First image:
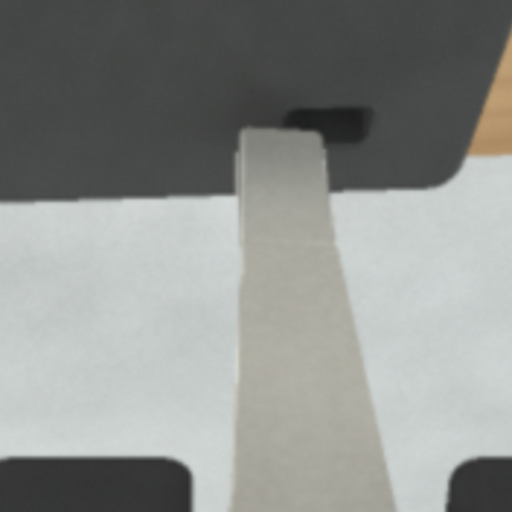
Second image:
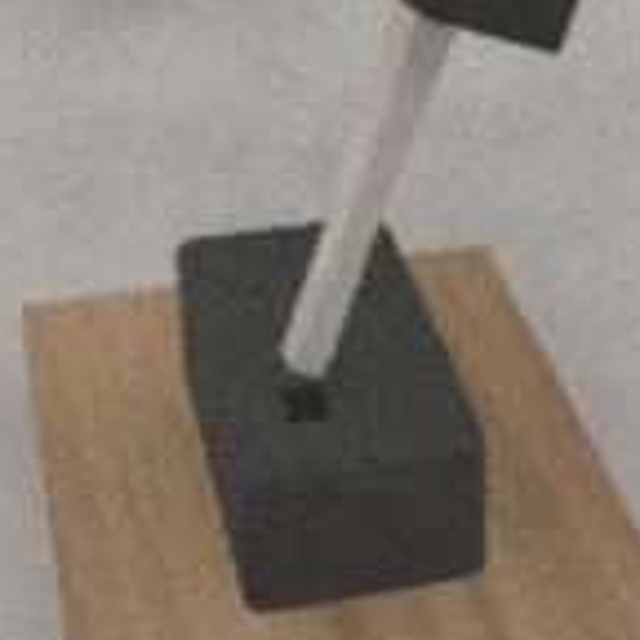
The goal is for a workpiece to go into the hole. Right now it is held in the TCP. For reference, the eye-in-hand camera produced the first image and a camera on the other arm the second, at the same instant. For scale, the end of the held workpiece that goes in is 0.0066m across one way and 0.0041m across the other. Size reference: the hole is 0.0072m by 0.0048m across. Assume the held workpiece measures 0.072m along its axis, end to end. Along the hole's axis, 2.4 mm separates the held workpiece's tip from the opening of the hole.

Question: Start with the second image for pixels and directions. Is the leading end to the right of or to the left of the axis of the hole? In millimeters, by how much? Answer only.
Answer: 0.3 mm left
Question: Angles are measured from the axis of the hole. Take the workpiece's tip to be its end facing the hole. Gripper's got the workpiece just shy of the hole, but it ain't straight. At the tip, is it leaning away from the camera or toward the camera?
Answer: Toward
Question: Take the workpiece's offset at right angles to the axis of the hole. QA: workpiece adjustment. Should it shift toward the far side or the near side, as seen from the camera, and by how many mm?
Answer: Near side, 4.5 mm
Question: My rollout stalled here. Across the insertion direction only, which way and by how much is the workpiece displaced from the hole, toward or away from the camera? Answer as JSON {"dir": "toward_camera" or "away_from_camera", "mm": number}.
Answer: {"dir": "away_from_camera", "mm": 4.5}
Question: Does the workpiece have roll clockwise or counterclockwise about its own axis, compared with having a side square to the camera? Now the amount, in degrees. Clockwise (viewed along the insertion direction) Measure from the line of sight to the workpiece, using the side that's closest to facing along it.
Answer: Unclear from this view: probably between 4° counterclockwise and 37° counterclockwise. I'd look again from closer, or from another side.
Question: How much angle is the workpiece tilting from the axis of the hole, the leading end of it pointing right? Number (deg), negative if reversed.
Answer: -20
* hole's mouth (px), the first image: (328, 129)
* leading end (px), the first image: (278, 151)
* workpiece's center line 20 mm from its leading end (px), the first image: (290, 298)
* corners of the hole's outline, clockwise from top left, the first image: (288, 111), (377, 109), (367, 146), (281, 149)
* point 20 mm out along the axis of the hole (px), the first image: (369, 343)
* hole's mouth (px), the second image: (306, 402)
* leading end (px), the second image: (302, 363)
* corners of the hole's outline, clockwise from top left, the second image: (280, 388), (321, 382), (333, 416), (291, 422)
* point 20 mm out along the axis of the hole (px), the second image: (301, 252)
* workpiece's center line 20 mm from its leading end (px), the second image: (357, 208)
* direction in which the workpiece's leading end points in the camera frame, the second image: [-0.35, 0.92, 0.19]
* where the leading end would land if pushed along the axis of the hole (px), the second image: (303, 381)
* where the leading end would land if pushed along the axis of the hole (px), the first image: (275, 127)
